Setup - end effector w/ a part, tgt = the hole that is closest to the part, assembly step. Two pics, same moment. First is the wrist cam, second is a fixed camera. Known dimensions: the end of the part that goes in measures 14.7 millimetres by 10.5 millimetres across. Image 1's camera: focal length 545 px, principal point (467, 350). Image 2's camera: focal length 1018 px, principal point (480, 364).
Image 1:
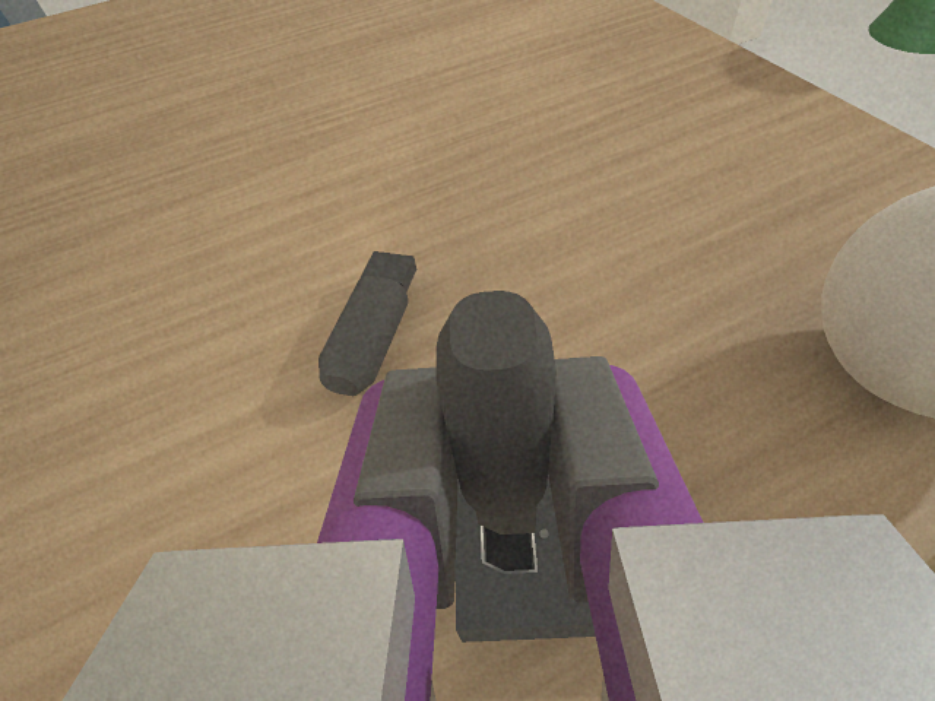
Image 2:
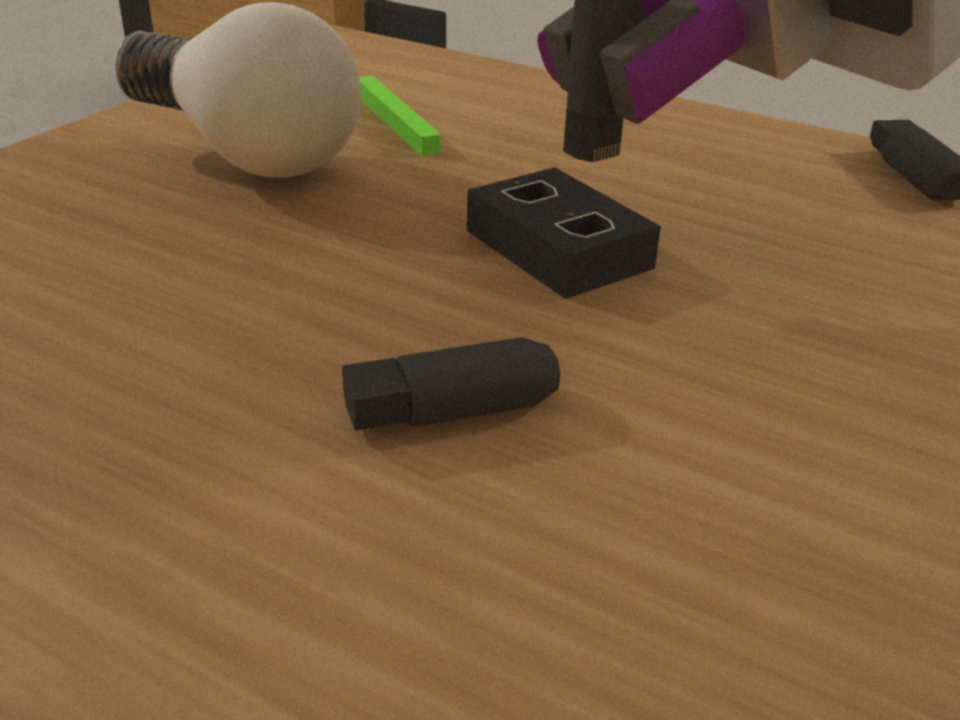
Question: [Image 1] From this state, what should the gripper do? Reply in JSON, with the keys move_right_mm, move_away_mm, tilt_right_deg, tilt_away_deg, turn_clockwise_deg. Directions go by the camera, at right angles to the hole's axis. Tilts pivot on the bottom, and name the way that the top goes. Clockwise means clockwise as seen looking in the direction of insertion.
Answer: {"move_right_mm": 0.1, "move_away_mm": -0.1, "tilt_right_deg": 0, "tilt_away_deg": 0, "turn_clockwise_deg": 0}
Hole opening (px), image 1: (507, 536)
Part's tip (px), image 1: (504, 496)
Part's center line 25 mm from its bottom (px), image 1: (500, 435)
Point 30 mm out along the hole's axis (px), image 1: (503, 482)
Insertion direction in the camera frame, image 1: [0.08, 0.60, 0.80]
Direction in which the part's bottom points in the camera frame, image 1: [0.08, 0.60, 0.80]
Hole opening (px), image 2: (587, 225)
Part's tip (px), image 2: (594, 153)
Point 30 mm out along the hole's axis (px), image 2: (596, 130)
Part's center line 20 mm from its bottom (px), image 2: (600, 85)
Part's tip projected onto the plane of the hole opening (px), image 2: (587, 225)
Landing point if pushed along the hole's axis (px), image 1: (507, 535)
